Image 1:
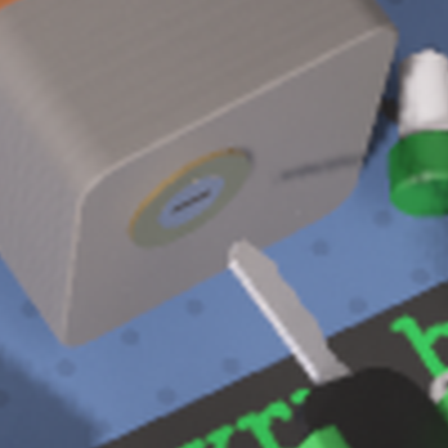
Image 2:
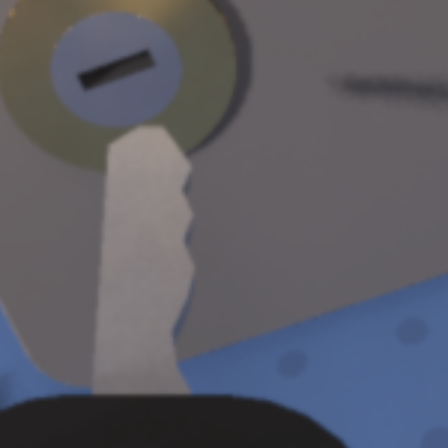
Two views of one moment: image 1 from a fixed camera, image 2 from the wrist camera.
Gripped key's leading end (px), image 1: [238, 244]
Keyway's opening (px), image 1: [191, 201]
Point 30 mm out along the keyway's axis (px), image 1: [282, 330]
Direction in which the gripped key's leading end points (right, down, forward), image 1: [-0.52, -0.79, 0.32]
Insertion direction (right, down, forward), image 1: [-0.52, -0.80, 0.28]
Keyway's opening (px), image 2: [116, 70]
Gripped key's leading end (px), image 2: [150, 135]
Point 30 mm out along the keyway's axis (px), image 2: [109, 279]
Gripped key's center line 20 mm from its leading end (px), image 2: [150, 283]
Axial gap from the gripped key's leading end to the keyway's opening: 1.10 cm
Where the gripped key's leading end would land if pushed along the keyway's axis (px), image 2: [149, 71]
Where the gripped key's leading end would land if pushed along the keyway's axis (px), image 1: [204, 198]
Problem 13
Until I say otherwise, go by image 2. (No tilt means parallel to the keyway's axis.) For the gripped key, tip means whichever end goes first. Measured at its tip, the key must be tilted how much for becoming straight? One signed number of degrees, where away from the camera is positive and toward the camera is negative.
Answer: -2°
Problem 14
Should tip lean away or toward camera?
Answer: toward
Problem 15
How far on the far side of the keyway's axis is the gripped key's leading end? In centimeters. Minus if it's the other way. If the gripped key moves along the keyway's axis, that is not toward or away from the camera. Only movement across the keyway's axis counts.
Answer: 0.02
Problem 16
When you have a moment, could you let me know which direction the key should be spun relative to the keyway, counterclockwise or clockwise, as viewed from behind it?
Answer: Counterclockwise
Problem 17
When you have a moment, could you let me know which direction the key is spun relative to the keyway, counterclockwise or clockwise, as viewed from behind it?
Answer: Clockwise
